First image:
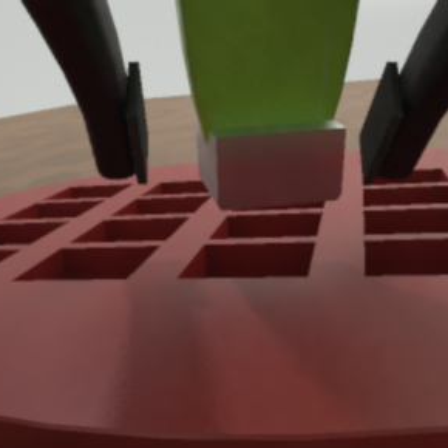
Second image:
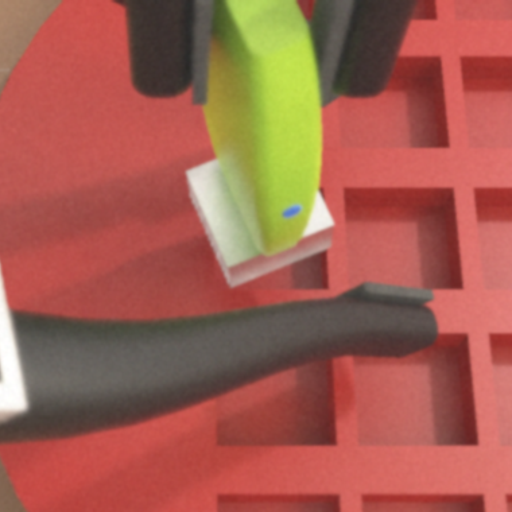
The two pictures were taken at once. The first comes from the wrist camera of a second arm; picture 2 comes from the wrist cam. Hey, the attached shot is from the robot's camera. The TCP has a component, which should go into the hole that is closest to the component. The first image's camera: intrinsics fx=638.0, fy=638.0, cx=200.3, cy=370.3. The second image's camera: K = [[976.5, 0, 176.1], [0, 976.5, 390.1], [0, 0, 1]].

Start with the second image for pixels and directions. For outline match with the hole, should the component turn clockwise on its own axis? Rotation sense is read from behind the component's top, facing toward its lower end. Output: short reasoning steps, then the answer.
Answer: Across its lower end, its midline runs from (213, 242) to (306, 204)
Matched to the hole, that would run from (209, 225) to (310, 221)
So it's rolled about 21° counterclockwise
Answer: yes
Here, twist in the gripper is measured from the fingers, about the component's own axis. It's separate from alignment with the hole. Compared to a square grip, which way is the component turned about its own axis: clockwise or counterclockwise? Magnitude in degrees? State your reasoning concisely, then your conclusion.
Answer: Across its lower end, its midline runs from (213, 242) to (306, 204)
Square in the fingers, that would run from (209, 225) to (310, 221)
So it's rolled about 21° counterclockwise
Answer: counterclockwise, 21°
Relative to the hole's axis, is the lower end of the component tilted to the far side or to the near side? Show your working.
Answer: If it were straight, the component would be seen about 28° from end-on
It's seen about 24° from end-on
Its top leans 28 - 24 = 4° to the near side, so its lower end points to the far side
Answer: far side
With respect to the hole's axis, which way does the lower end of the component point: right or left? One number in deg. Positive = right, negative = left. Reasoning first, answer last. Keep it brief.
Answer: Lower end at (259, 223)
50 mm back along its center line: (254, 72)
If it were straight, that would be at (289, 51)
The difference has a component of 30.5 px left
At about 7.36 px/mm, that's 30.5 / 7.36 = 4.1 mm
Its top leans asin(4.1 / 50) = 5° that way, so its lower end points right
Answer: 5
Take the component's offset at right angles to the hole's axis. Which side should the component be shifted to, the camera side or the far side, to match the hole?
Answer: The far side, 4.2 mm.
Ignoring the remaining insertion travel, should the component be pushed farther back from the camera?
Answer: Yes.
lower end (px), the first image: (265, 189)
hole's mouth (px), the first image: (250, 259)
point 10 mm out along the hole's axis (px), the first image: (247, 203)
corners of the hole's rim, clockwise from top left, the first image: (203, 244), (316, 241), (308, 277), (176, 278)
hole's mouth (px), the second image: (270, 237)
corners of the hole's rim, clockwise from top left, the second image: (213, 187), (323, 187), (329, 289), (214, 289)
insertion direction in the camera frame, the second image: [0.00, 0.31, 0.95]
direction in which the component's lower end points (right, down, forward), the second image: [0.10, 0.25, 0.96]
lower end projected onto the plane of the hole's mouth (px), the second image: (254, 254)
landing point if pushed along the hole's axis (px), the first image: (268, 263)
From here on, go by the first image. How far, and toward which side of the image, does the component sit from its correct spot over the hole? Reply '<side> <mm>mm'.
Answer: right 3.1mm
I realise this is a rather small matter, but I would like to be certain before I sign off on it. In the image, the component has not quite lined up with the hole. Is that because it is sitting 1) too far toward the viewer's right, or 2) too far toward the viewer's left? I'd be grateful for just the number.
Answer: 1
